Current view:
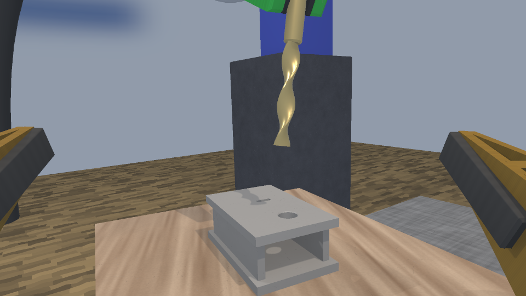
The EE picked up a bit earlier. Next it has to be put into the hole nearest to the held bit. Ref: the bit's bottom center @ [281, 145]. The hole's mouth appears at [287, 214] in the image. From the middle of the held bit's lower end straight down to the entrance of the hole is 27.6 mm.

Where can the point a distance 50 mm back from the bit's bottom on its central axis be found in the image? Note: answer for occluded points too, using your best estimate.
[295, 19]
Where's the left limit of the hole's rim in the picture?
[278, 214]
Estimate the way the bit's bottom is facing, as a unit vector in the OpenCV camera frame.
[-0.10, 0.99, 0.03]
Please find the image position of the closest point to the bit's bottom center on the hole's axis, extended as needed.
[286, 146]
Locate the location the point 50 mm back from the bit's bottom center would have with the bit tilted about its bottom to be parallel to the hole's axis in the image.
[279, 13]
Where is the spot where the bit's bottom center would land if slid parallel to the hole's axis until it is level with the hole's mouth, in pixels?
[283, 212]
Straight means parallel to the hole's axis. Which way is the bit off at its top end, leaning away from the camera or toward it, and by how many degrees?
Away from the camera, 8°
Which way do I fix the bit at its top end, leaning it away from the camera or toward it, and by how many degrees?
Toward the camera, 8°
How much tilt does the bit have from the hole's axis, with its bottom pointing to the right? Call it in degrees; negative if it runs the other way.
-7
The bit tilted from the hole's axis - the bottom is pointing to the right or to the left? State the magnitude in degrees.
Left, 7°
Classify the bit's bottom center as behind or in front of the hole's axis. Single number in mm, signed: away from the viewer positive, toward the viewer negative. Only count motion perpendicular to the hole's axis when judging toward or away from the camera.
2.9
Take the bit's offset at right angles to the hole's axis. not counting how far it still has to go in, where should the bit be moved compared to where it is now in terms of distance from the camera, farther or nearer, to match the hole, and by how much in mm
nearer, 2.9 mm
